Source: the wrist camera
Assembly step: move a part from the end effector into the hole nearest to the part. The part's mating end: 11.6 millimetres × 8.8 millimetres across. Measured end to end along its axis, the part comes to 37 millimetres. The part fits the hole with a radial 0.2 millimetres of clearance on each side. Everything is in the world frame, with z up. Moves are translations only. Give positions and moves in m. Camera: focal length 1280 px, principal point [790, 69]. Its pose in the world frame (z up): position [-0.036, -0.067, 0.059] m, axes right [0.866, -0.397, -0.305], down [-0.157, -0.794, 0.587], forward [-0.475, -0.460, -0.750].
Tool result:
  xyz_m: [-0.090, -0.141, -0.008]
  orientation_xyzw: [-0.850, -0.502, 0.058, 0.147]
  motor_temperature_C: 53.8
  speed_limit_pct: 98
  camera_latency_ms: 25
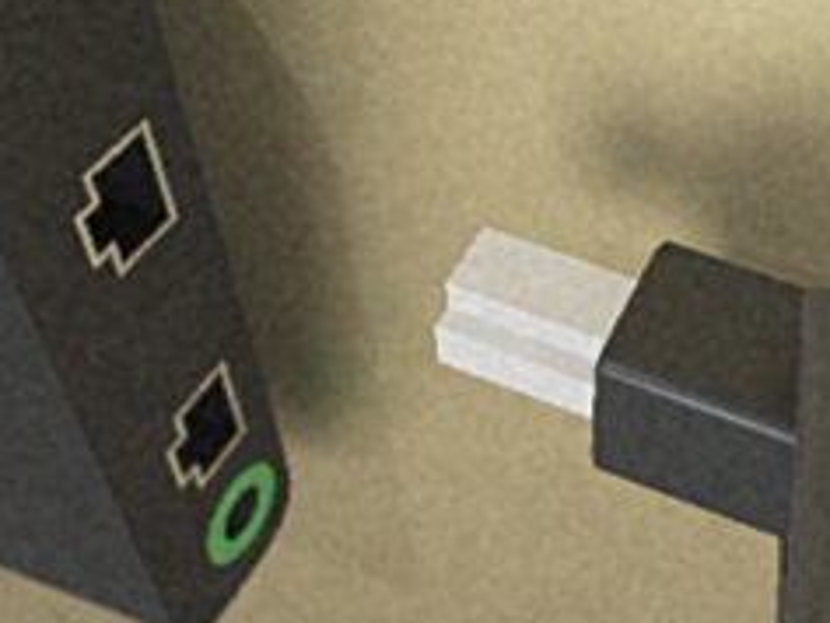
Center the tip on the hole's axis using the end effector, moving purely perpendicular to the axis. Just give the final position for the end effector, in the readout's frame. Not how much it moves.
[-0.091, -0.144, -0.009]

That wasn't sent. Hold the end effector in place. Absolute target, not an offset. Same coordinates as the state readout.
[-0.090, -0.141, -0.008]
